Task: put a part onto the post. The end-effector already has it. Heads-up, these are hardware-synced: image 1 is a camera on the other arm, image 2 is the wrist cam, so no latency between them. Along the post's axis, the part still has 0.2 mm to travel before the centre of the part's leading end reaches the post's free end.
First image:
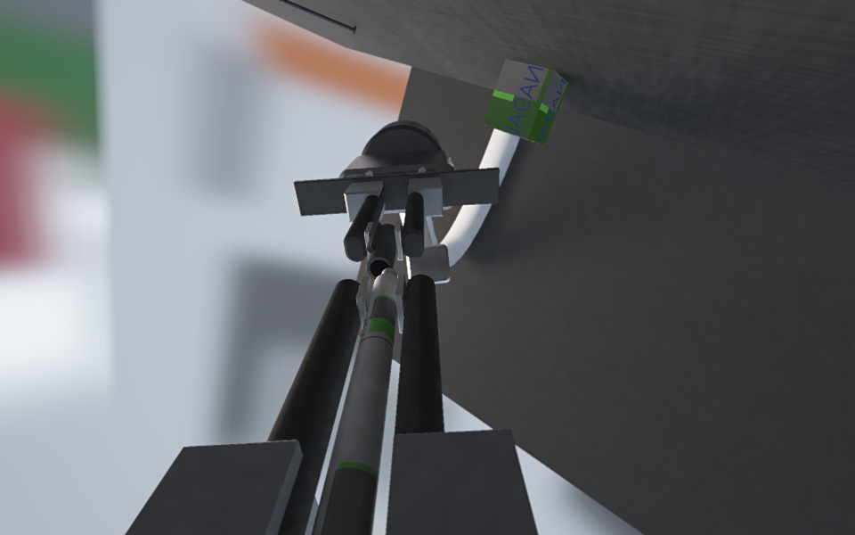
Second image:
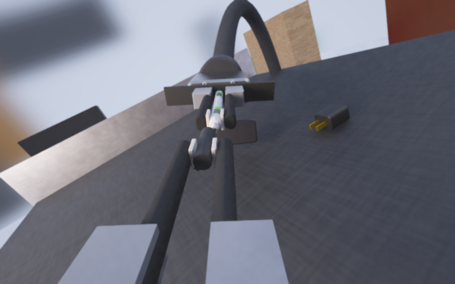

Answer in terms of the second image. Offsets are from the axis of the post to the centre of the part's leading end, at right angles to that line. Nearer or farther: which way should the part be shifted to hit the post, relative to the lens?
Nearer
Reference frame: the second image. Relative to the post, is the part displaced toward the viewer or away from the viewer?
Away from the viewer
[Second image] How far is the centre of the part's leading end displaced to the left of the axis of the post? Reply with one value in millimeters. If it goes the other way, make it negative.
4
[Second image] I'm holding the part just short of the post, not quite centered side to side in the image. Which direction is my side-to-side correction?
Rightward.
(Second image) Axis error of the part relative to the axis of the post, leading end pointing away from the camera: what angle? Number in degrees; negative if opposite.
0.0
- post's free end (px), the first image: [390, 268]
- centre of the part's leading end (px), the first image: [379, 268]
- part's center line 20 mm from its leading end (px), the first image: [384, 248]
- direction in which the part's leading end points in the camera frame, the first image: [0.01, 0.44, -0.90]
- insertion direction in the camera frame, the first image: [0.01, 0.44, -0.90]
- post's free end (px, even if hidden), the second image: [214, 132]
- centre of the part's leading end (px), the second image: [208, 133]
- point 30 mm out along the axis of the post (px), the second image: [211, 154]
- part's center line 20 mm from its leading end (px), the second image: [205, 146]
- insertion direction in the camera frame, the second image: [0.00, -0.47, 0.88]
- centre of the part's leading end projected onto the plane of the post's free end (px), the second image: [208, 133]
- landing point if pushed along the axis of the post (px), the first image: [379, 269]
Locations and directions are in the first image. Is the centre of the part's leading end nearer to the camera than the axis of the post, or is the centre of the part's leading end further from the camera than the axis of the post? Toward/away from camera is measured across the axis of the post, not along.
further
